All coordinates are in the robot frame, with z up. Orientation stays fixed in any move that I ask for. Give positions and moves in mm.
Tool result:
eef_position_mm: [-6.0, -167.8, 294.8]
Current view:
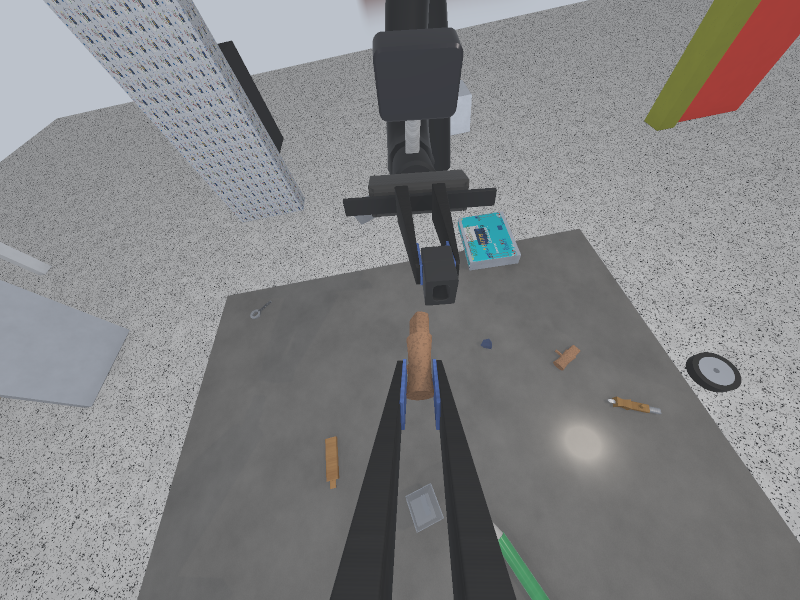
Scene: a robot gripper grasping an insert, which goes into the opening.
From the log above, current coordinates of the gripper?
[-6.0, -167.8, 294.8]
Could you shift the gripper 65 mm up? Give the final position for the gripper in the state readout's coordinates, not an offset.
[-6.0, -167.8, 359.8]
